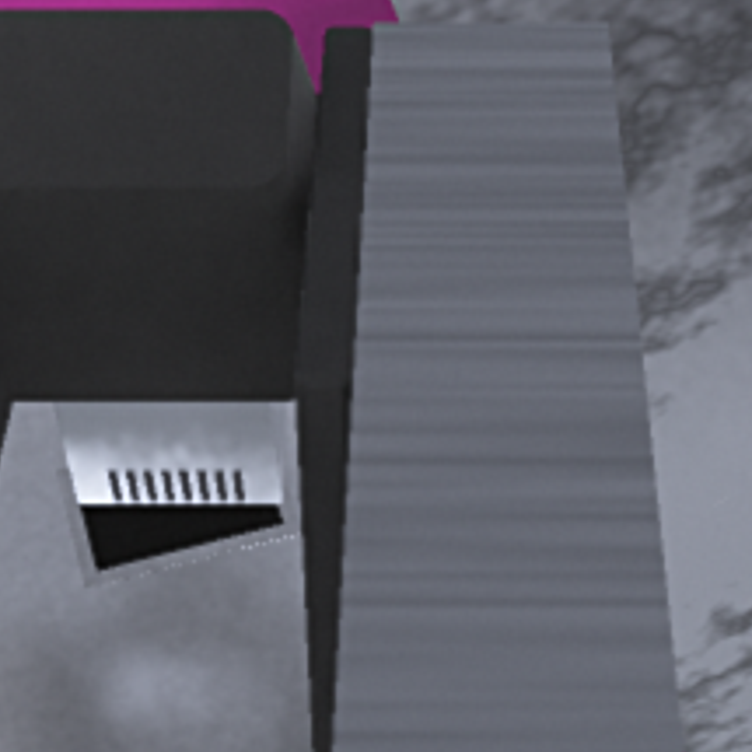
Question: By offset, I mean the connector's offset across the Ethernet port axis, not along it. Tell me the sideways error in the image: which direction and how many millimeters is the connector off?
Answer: Right, 0.7 mm

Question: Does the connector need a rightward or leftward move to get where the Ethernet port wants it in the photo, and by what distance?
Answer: Leftward, 0.7 mm

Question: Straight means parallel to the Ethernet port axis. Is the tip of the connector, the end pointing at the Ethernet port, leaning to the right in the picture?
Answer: Yes

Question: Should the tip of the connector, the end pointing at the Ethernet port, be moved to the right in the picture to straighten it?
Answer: No

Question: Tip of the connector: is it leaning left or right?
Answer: Right.

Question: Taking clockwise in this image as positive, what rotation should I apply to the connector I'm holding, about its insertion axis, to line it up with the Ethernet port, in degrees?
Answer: -17°

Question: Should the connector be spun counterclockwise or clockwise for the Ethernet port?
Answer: Counterclockwise

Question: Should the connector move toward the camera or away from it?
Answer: away

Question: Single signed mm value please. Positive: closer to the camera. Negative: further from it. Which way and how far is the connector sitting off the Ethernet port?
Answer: 3.3
